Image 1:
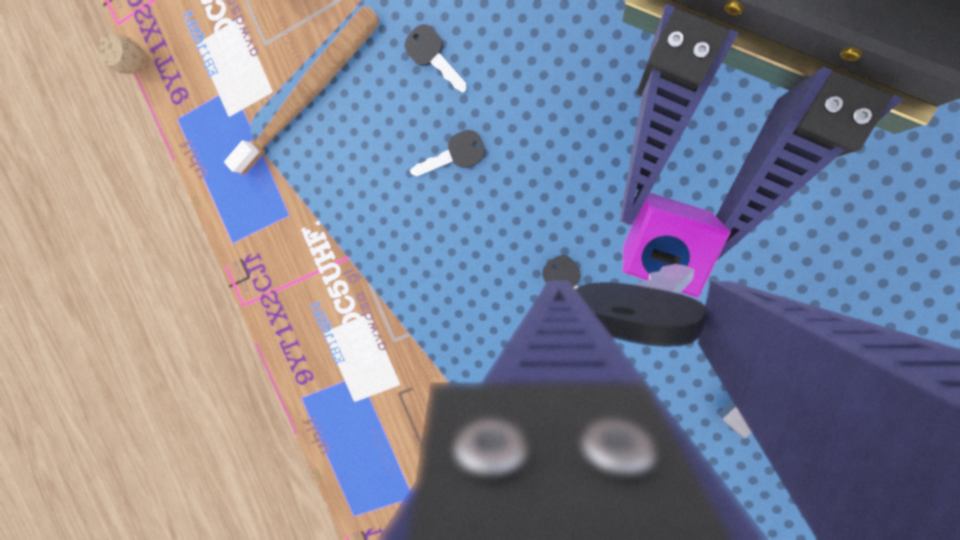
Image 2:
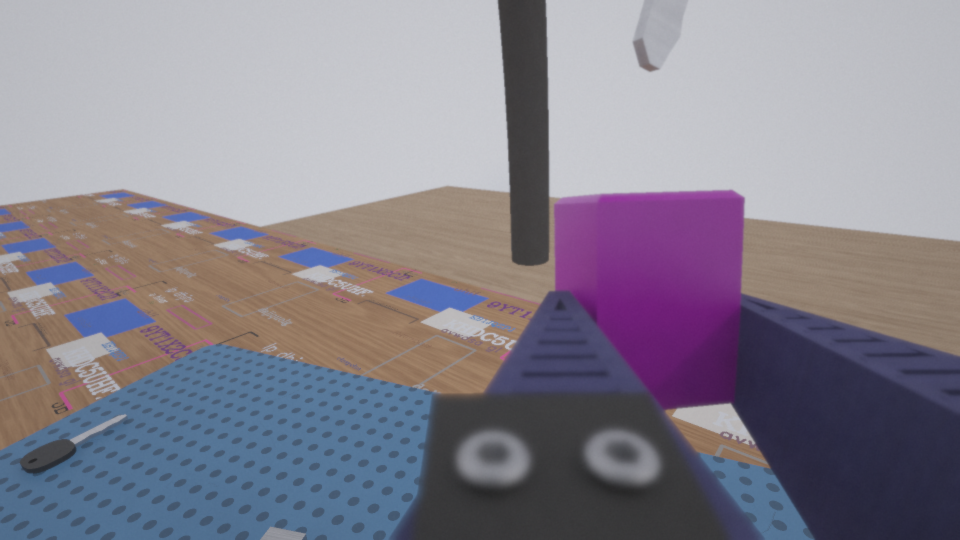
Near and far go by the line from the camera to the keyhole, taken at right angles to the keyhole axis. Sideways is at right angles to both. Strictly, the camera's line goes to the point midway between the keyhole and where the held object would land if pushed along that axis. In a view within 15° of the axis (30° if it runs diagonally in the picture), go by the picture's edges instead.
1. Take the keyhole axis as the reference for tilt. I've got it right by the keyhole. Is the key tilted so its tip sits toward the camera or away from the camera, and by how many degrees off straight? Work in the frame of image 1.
Tip away from the camera, 11°
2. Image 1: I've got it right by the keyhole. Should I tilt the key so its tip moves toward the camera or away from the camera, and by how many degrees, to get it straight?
Tip toward the camera, 11°
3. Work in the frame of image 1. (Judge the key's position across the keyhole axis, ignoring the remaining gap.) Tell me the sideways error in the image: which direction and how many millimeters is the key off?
Right, 2 mm
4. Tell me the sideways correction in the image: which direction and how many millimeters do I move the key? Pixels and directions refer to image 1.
Left, 2 mm
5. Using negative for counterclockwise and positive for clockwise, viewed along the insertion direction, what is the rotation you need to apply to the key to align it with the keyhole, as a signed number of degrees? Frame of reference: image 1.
+15°
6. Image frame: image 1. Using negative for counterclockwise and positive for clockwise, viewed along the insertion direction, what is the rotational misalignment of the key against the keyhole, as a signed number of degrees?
-15°
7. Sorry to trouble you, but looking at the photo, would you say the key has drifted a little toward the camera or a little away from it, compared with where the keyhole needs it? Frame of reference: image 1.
toward
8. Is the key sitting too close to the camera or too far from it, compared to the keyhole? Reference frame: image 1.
Too close
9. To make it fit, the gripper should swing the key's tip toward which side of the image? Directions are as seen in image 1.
Left
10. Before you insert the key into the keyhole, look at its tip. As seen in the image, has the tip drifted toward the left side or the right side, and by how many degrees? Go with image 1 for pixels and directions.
The right side, 14 degrees
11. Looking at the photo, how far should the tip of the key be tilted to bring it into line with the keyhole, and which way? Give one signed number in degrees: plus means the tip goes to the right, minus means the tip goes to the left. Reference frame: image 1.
-14°
